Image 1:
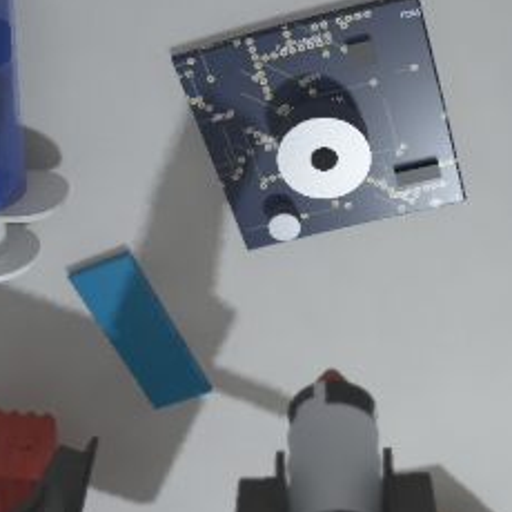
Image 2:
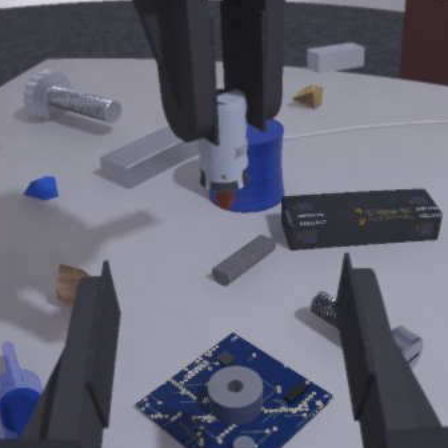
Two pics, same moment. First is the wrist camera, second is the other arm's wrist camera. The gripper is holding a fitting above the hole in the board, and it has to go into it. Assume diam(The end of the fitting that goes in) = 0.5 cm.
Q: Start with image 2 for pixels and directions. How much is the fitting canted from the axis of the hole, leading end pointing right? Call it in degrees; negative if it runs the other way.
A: 0
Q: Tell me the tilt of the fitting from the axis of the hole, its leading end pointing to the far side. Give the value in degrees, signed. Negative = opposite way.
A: 0
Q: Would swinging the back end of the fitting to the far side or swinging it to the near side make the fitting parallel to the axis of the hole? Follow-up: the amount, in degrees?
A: 0°
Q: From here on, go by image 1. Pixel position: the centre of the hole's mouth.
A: [324, 159]
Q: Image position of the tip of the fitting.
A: [331, 375]
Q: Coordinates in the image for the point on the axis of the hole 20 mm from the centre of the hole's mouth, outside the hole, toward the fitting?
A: [325, 209]
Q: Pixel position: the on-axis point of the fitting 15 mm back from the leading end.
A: [333, 448]
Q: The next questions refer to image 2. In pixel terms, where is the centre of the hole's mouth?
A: [235, 386]
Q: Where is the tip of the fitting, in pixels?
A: [225, 207]
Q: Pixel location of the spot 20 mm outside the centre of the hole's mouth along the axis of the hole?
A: [233, 343]
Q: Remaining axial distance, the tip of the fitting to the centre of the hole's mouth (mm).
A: 69 mm
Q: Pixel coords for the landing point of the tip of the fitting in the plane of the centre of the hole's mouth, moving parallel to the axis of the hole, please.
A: [233, 383]
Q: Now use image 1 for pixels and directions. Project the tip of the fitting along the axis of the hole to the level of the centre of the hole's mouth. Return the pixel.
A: [324, 153]
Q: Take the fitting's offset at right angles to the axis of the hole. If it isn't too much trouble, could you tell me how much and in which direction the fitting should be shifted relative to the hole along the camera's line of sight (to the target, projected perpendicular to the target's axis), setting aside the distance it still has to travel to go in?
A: 1 mm away from the camera
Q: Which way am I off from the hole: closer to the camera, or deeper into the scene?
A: Closer to the camera.
